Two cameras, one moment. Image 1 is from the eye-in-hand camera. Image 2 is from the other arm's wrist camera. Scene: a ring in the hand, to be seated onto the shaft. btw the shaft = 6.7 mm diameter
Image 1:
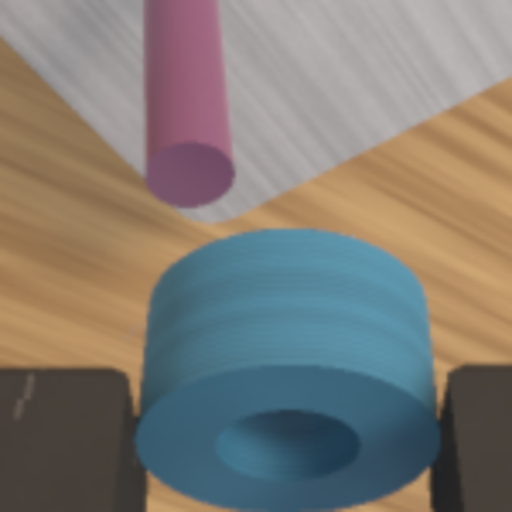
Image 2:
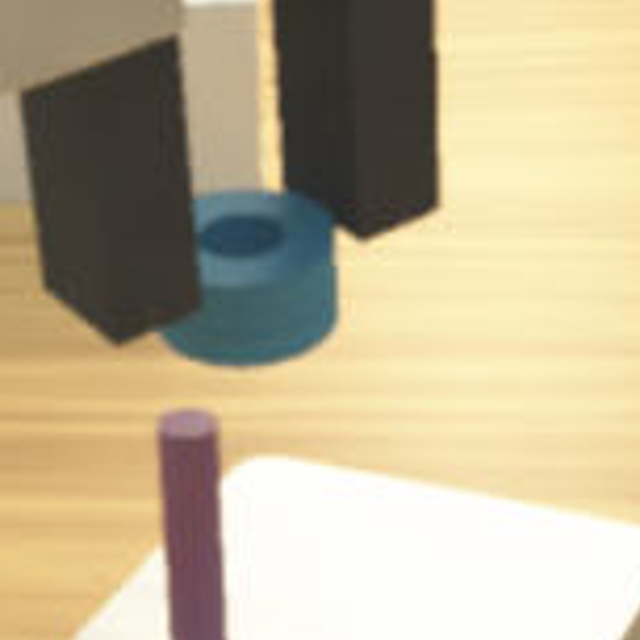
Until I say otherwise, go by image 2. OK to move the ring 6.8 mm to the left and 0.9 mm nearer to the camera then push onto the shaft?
Not yet. Swing the ring's rear end 8 deg further from the camera, pivoting on its leading end. Then make that move, and slide it straight on.
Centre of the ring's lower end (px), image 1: (288, 312)
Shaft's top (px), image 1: (190, 175)
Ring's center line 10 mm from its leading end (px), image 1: (288, 444)
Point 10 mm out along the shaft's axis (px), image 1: (195, 275)
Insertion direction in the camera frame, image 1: [-0.11, -0.65, 0.75]
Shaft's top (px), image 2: (187, 422)
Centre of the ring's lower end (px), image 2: (247, 318)
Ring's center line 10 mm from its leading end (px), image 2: (241, 237)
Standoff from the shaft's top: 11.5 mm
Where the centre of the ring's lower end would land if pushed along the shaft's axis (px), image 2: (251, 415)
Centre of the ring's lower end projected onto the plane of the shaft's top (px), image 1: (273, 197)
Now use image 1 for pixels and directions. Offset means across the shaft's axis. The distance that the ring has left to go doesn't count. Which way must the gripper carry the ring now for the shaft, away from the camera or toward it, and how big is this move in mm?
Toward the camera, 3.0 mm.
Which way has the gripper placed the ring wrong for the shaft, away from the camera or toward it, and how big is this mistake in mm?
Away from the camera, 3.0 mm.
